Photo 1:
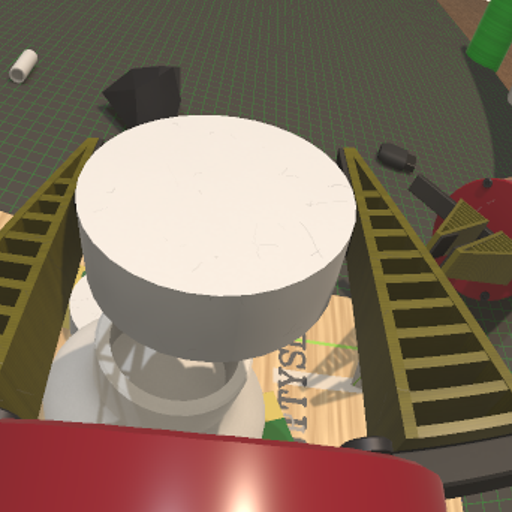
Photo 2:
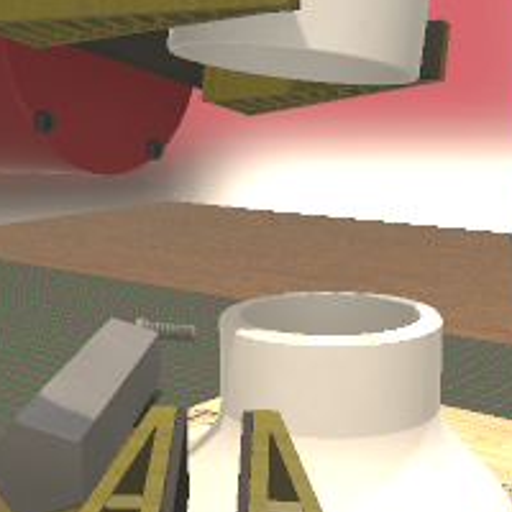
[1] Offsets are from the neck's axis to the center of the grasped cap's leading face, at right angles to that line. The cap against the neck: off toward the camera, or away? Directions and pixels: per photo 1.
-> toward the camera
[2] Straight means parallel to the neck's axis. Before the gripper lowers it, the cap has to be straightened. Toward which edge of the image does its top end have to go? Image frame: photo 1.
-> Right
